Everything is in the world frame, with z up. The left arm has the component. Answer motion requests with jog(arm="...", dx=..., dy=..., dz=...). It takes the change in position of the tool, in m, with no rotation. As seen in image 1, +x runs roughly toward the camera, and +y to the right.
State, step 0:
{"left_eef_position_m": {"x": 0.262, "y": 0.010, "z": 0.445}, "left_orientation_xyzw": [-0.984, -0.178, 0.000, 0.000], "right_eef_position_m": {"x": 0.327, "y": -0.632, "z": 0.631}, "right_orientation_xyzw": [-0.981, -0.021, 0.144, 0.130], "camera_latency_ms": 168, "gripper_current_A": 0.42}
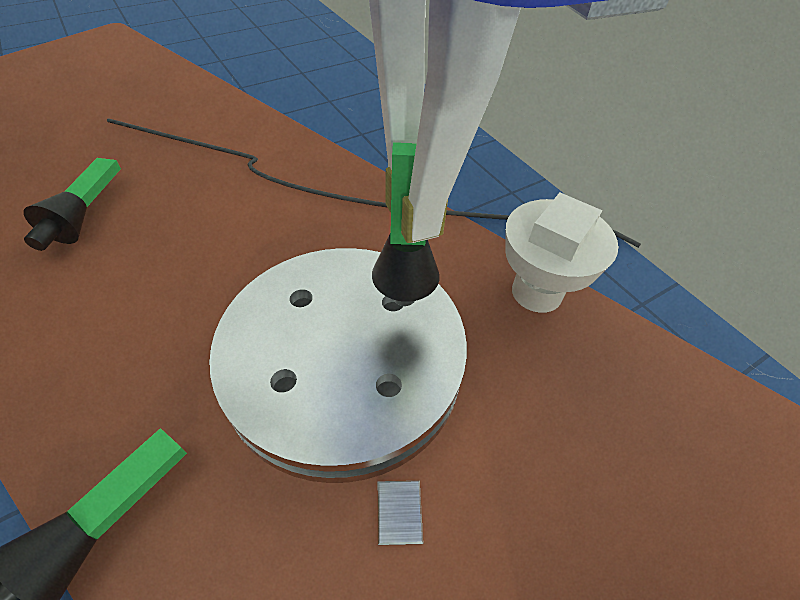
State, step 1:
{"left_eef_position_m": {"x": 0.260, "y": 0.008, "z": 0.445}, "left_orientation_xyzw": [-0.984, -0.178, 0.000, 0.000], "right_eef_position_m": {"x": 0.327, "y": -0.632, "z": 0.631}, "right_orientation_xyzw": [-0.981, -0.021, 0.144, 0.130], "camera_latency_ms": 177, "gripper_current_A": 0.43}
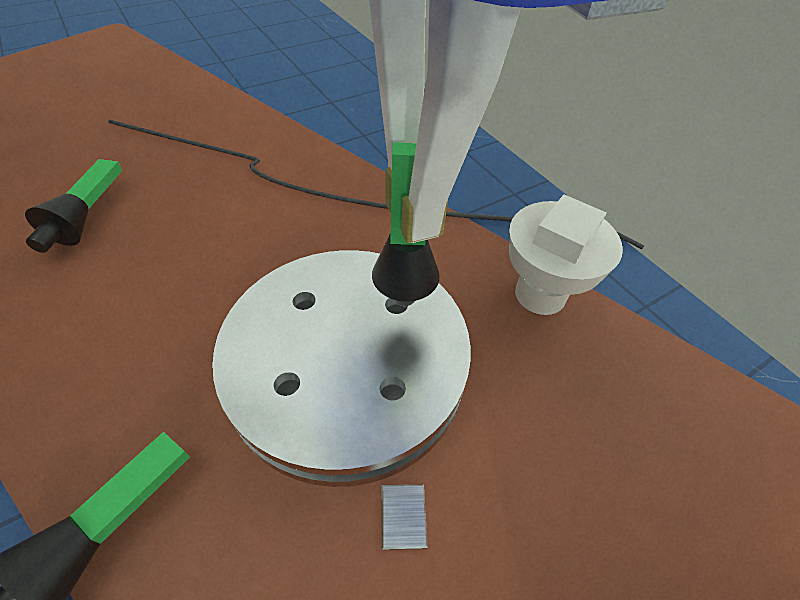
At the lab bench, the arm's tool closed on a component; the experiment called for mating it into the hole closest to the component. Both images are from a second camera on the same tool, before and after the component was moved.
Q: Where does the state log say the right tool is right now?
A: {"x": 0.327, "y": -0.632, "z": 0.631}

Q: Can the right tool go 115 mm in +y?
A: jog(arm="right", dx=0.000, dy=0.115, dz=0.000)
